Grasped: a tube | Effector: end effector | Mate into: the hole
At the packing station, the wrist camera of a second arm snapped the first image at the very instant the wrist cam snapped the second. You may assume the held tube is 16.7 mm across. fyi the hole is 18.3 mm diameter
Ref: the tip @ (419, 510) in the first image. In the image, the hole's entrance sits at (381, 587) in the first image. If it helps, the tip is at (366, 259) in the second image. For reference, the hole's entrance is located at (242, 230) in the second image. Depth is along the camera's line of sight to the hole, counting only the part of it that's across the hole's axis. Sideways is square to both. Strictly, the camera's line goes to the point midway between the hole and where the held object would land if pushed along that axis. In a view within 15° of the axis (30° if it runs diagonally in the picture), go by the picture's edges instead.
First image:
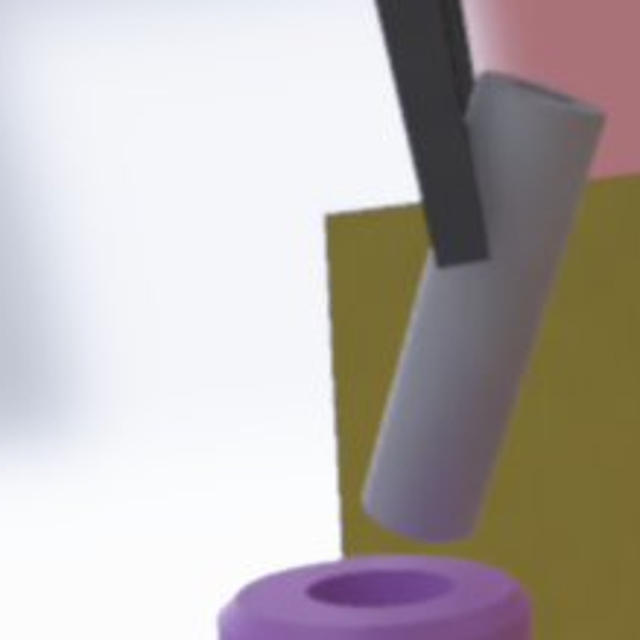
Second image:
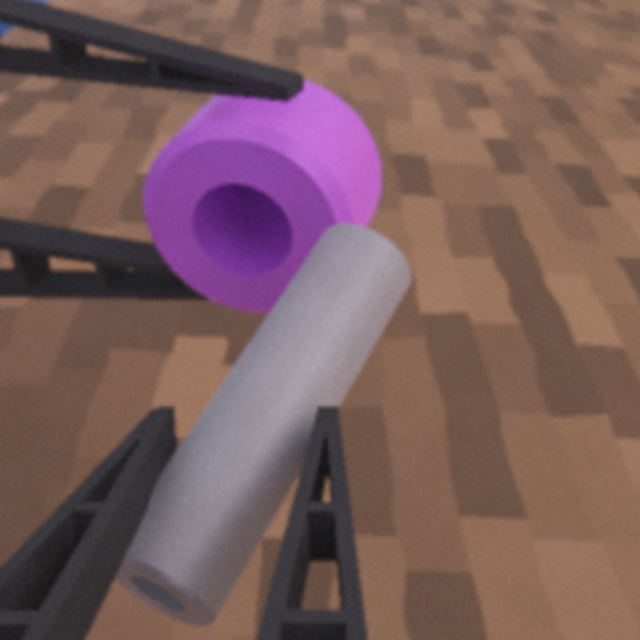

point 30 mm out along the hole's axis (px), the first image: (376, 345)
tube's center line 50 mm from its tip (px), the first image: (518, 177)
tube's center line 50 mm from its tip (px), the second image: (203, 519)
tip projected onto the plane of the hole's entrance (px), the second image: (373, 244)
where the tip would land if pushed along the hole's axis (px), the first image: (420, 545)
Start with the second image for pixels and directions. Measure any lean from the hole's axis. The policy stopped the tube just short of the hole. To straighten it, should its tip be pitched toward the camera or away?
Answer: Its tip should be pitched away from the camera.
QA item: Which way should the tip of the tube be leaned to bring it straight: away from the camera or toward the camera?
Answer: The tip should be leaned 23.6° away from the camera.
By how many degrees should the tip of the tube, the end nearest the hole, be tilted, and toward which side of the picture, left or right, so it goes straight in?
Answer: 3.8° to the left
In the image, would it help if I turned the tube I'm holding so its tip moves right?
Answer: No
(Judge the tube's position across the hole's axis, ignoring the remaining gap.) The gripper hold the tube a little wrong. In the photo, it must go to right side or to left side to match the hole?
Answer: Left side
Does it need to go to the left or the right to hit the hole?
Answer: left
